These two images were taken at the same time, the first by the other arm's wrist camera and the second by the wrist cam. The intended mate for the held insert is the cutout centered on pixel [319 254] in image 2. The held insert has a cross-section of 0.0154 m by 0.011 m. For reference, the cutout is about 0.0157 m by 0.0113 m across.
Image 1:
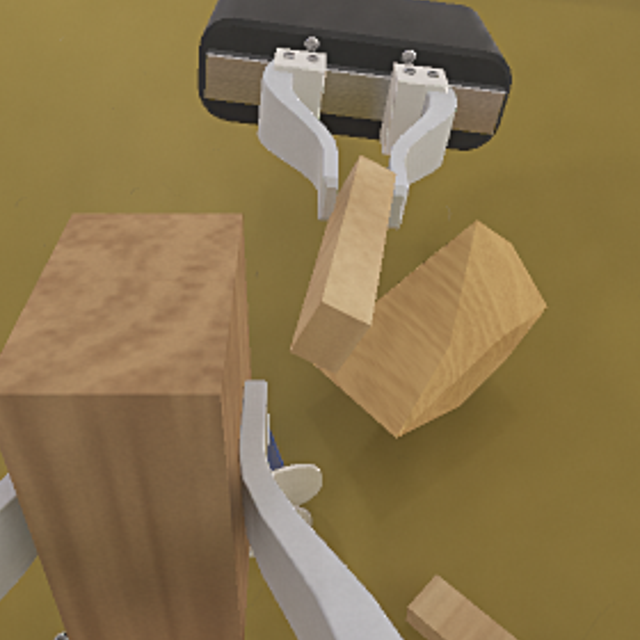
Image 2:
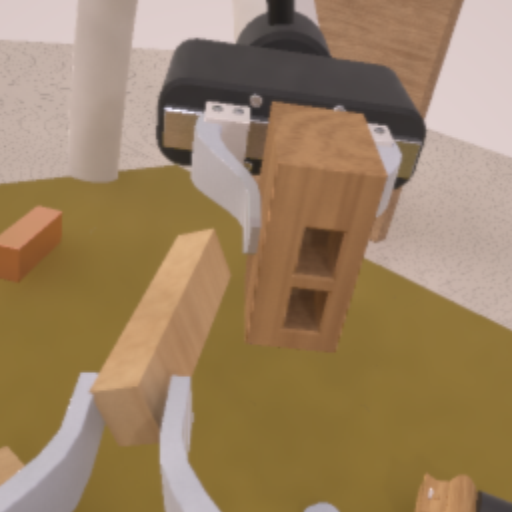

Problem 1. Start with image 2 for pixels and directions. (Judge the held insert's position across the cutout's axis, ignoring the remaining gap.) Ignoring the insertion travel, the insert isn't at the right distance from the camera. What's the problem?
It's too close to the camera.
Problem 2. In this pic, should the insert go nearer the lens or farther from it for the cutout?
Farther
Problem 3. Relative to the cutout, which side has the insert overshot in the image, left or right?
Left
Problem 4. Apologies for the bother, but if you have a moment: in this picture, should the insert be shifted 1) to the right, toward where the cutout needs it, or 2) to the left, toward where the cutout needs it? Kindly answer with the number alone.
1
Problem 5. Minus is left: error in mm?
-32.9 mm
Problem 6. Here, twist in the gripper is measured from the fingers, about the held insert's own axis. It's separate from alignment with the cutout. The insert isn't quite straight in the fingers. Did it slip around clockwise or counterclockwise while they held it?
It slipped around counterclockwise, 18 degrees.
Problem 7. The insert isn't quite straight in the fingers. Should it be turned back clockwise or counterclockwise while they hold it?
It should be turned back clockwise, 18 degrees.
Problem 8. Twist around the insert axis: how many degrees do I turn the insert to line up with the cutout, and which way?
25°, clockwise
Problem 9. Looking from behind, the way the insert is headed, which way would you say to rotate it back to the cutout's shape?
Clockwise.
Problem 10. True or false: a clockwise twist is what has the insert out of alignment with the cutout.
False
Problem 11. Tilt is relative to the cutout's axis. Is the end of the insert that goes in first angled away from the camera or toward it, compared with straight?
away
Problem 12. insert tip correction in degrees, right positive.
-10
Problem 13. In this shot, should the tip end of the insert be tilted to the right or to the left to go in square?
It should be tilted to the left.
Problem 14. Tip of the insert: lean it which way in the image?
Left
